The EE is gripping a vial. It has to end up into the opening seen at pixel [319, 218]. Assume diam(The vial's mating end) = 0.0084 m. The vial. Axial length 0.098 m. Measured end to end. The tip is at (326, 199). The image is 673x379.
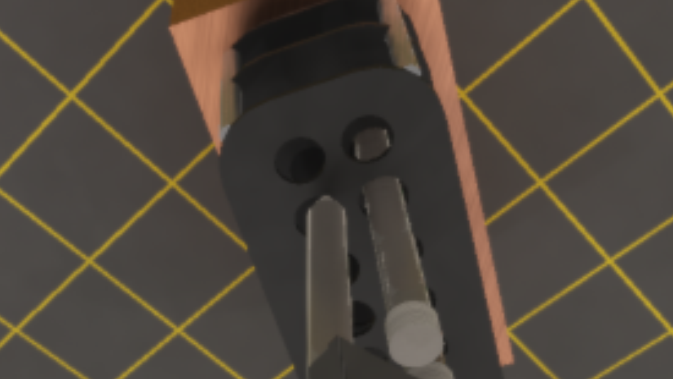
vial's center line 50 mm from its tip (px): (329, 328)
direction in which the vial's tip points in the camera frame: [0.07, -0.65, 0.76]
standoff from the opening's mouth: 0.9 mm
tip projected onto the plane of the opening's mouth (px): (325, 197)

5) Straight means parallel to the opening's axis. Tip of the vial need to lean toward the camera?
Yes

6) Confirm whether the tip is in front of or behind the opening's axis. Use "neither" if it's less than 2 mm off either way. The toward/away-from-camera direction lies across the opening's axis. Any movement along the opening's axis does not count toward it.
in front

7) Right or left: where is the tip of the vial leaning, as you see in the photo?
right

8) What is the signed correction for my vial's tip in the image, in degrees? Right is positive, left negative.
-3°
